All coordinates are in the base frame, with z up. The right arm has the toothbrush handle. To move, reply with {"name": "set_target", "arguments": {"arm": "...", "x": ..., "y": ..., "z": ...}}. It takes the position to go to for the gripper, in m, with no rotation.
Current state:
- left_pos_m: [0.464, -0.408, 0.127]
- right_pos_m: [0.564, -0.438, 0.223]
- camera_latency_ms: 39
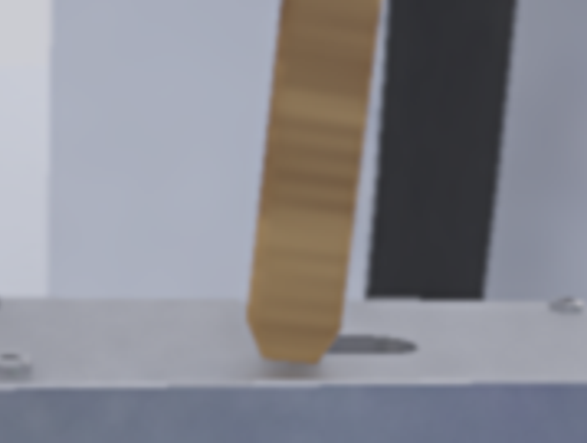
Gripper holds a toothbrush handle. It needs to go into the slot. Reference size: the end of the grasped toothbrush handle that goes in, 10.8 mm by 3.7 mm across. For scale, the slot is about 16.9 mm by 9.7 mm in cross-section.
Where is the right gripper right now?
[0.564, -0.438, 0.223]
